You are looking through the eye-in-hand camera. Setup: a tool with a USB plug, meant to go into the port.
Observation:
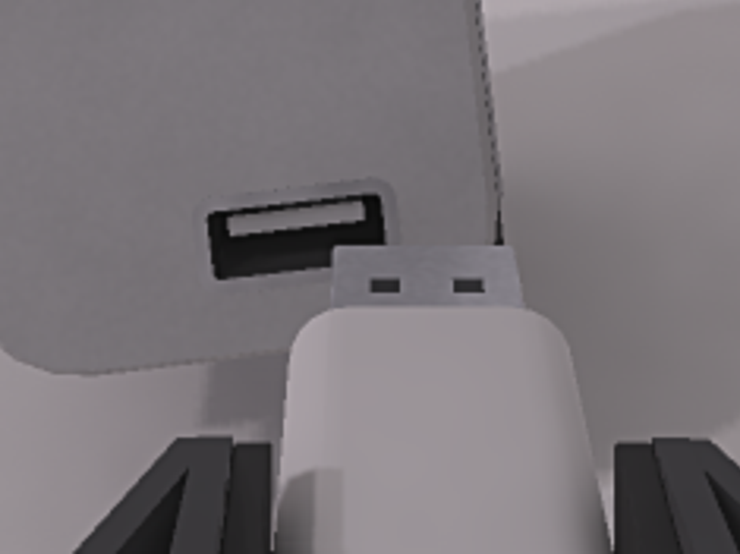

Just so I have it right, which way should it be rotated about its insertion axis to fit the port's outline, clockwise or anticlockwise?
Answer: Anticlockwise
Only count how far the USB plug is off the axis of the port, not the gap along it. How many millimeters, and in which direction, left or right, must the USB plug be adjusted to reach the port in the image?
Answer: 8.6 mm, left
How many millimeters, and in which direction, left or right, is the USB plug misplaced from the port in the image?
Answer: 8.6 mm, right
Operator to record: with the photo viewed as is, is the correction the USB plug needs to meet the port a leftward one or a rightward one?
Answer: Leftward
